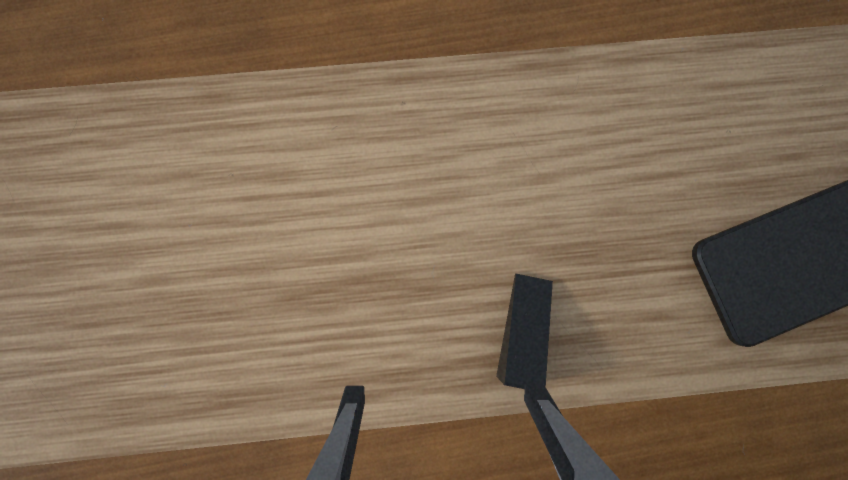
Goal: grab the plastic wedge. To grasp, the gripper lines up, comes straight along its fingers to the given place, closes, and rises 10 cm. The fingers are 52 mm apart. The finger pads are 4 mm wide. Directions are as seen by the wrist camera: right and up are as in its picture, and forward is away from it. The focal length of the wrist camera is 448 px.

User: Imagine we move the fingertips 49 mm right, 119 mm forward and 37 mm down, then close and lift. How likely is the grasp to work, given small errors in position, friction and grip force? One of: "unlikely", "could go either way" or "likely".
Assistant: unlikely

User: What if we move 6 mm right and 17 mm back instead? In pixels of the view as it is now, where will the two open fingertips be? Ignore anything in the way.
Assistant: (376, 414) and (556, 411)

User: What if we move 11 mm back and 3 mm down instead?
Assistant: (359, 417) and (532, 414)
